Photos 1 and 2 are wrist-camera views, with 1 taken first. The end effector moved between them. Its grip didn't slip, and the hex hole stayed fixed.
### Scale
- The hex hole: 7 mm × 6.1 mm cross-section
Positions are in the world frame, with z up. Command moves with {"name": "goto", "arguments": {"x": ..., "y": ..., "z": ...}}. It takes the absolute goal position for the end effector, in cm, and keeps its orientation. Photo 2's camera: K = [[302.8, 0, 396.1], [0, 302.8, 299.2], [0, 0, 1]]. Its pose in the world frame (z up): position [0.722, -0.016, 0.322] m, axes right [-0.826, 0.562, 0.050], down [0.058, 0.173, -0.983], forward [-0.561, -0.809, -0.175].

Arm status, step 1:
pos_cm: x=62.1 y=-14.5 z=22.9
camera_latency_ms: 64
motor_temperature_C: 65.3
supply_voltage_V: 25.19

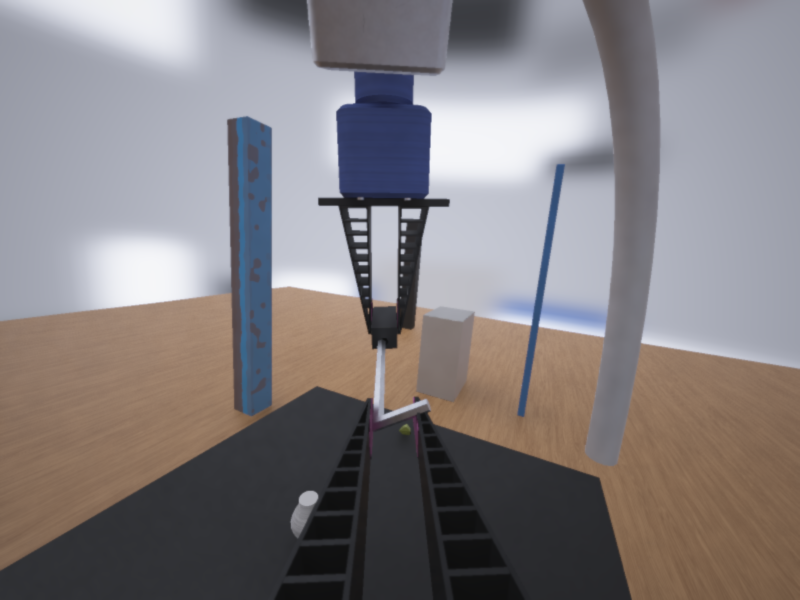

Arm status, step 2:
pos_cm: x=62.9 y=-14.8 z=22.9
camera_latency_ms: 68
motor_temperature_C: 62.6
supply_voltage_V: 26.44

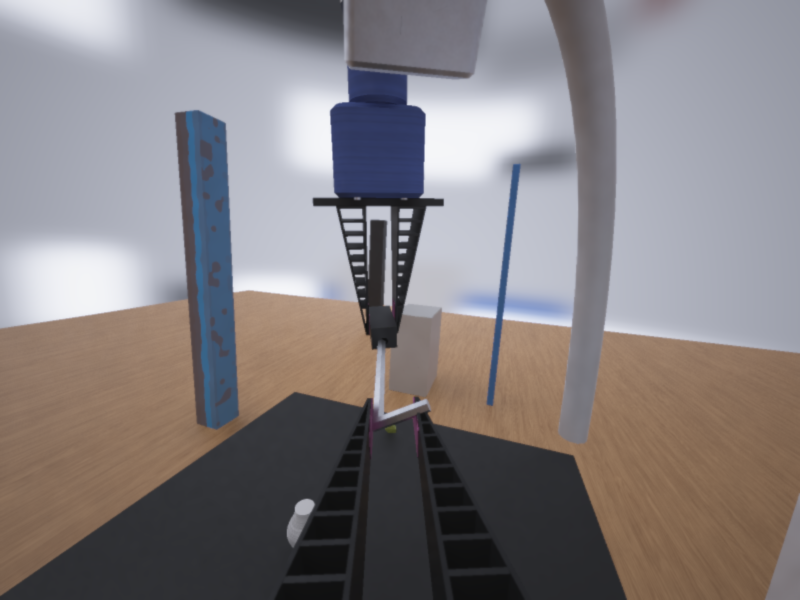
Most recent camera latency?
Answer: 68 ms
